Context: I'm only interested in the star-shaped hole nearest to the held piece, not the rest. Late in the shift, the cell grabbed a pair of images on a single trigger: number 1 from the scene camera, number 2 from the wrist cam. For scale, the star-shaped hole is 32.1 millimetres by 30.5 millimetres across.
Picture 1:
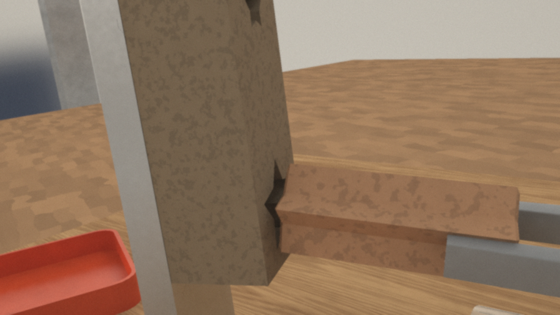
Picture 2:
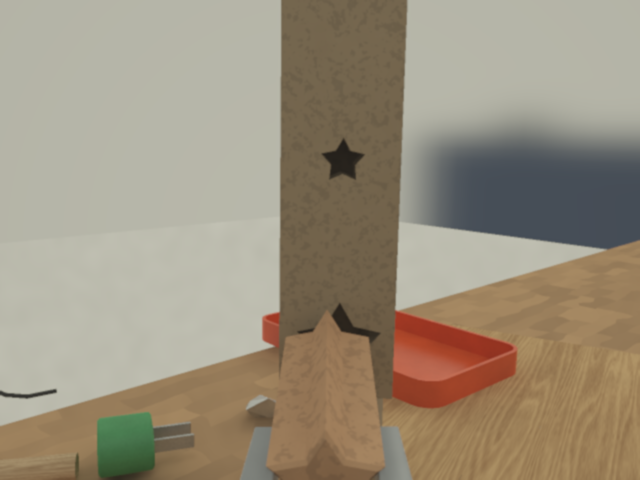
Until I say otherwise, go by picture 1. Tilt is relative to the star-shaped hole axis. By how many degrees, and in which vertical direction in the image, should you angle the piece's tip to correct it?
8° down
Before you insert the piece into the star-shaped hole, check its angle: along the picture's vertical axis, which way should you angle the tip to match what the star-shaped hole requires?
Down
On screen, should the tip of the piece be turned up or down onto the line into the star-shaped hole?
down
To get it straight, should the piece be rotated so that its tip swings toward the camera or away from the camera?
Away from the camera
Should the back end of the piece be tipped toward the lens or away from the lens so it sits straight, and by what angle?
Toward the lens, 3°
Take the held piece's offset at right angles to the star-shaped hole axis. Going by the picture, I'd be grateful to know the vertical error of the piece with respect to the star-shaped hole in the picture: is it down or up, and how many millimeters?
Down, 1.2 mm
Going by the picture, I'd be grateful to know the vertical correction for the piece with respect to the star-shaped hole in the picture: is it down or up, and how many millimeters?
Up, 1.2 mm
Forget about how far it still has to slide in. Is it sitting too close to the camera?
Yes
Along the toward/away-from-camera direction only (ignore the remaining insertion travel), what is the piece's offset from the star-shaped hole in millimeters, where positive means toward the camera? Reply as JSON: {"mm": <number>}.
{"mm": 4.3}
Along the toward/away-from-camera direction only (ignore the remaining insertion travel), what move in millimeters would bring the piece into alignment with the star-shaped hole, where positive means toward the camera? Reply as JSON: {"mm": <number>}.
{"mm": -4.3}
